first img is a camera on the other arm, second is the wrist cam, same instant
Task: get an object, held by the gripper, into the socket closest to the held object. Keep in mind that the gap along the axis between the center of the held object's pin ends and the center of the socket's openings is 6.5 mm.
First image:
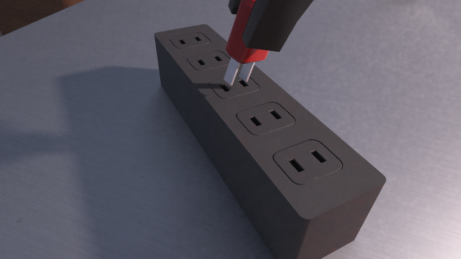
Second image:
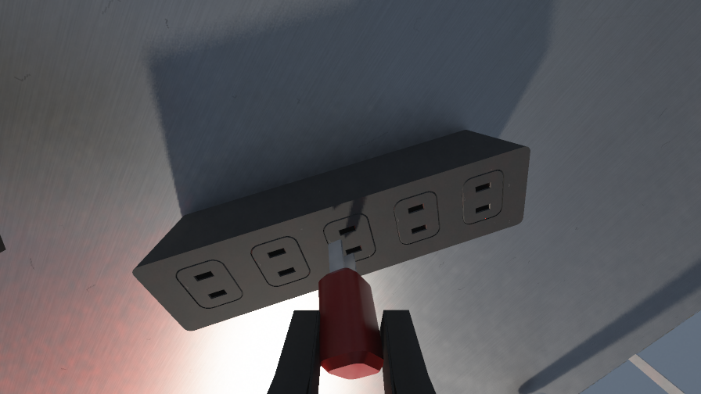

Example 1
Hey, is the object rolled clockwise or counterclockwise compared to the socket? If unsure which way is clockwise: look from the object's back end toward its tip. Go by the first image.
counterclockwise
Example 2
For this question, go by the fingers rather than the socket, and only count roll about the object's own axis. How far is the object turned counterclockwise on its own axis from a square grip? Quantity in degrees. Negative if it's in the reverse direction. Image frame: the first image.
26
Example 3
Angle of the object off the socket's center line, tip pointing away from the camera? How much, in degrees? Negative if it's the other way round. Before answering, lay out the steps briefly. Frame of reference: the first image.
Tip at (235, 81)
10 mm back along its center line: (241, 66)
If it were straight, that would be at (236, 65)
The difference has a component of 0.3 px away from the camera
At about 0.87 px/mm, that's 0.3 / 0.87 = 0.3 mm
Its back end leans asin(0.3 / 10) = 2° that way, so its tip points toward the camera
So: -2
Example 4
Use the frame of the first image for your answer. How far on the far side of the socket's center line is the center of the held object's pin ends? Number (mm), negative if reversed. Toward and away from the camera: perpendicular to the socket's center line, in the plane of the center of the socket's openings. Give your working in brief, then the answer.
The first image: tip at (235, 81), socket at (234, 85)
The second image: tip at (341, 248), socket at (350, 240)
Let g be the gap along the axis, d the offset away from the first image's camera, and s the offset to the right in the first image
s ≈ 0.8 mm
In the first image it looks 2.5 mm out along the axis: 0.85 g + 0.53 d = 2.5
In the second image it looks -5.2 mm across the axis (right is positive): 0.88 d - 0.48 s = -5.2
Solving: g = 6.4 mm, d = -5.5 mm
So: -5.5
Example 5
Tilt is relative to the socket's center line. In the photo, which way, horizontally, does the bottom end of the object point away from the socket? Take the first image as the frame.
Left
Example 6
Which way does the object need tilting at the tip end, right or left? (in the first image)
Right
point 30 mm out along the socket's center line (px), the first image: (235, 38)
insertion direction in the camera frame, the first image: [-0.02, 0.76, 0.65]
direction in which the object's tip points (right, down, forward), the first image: [-0.30, 0.74, 0.61]
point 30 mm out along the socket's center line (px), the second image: (364, 287)
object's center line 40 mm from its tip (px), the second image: (352, 346)
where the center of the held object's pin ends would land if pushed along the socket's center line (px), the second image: (339, 240)
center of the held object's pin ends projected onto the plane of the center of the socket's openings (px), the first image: (235, 90)
